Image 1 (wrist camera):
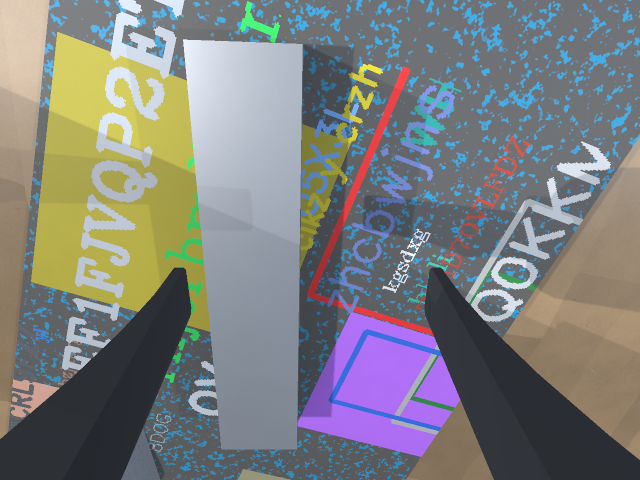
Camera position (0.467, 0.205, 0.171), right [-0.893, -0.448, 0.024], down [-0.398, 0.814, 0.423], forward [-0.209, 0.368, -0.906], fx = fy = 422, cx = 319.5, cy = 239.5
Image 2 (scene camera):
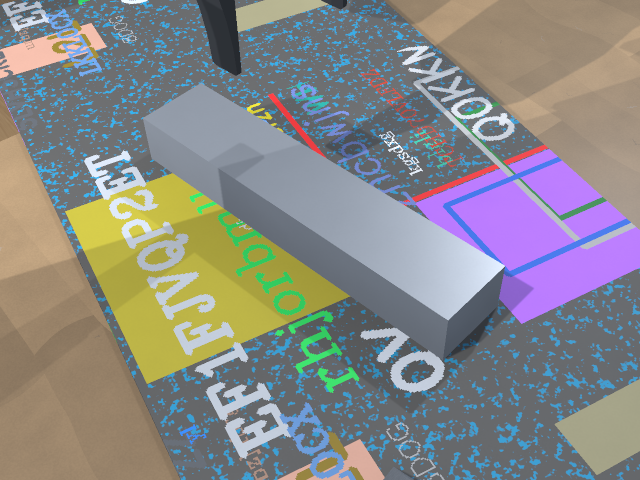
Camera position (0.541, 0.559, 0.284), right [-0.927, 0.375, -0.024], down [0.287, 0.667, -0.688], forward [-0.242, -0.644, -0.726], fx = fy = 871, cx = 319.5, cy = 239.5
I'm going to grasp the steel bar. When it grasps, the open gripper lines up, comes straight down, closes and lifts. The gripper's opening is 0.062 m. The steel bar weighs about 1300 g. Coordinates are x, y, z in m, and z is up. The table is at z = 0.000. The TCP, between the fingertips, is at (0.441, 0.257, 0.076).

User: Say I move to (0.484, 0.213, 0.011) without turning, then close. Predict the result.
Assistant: It swings in the fingers, since they grip too far from its center of mass.

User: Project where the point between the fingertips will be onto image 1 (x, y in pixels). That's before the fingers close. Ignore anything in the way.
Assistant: (251, 40)
